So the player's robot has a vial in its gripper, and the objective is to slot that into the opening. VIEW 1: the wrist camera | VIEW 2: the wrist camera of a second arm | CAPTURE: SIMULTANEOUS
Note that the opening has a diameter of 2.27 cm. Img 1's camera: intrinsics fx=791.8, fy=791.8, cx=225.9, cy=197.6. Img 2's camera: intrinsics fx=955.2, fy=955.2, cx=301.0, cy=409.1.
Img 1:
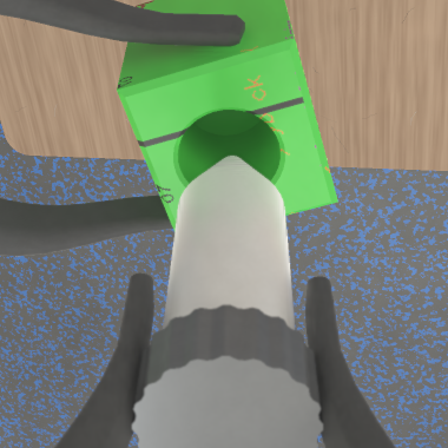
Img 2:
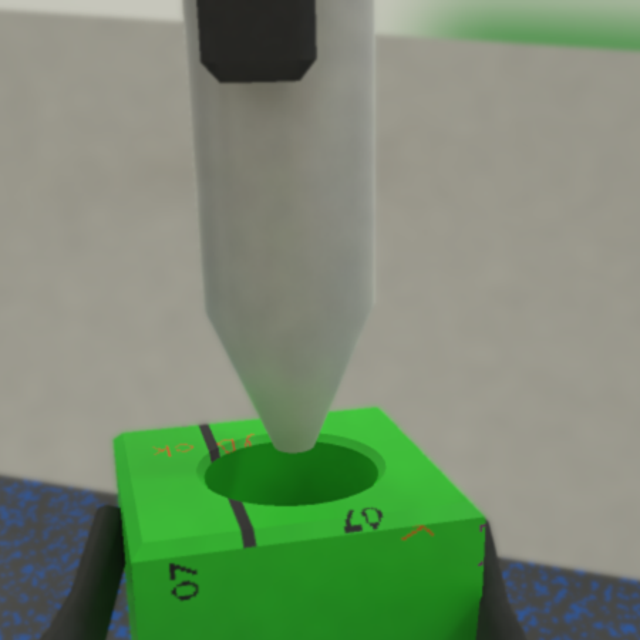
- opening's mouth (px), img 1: (229, 158)
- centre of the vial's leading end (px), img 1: (232, 166)
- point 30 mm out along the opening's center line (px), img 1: (233, 236)
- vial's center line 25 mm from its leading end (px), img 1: (230, 231)
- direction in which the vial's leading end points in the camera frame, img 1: [0.02, -0.53, 0.85]
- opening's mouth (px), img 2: (291, 465)
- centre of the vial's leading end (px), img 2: (294, 444)
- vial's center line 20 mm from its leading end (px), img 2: (288, 294)
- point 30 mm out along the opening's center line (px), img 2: (285, 234)
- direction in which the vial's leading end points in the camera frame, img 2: [0.03, 0.93, 0.37]
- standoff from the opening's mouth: 3 mm
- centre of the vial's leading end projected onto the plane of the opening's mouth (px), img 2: (294, 464)
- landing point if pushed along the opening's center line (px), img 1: (231, 160)
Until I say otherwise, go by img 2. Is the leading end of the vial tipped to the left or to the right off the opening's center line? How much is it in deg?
0.6 degrees right
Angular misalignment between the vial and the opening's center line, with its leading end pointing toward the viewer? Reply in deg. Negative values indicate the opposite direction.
-2.1
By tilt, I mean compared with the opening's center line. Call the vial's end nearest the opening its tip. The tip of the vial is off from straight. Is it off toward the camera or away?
away
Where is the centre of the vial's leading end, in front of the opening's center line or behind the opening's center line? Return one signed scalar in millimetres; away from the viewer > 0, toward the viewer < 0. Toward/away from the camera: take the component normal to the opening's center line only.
0
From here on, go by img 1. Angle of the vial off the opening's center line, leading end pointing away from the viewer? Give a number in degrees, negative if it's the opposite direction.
+0.5
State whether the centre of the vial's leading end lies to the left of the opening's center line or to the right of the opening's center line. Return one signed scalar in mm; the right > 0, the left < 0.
+1
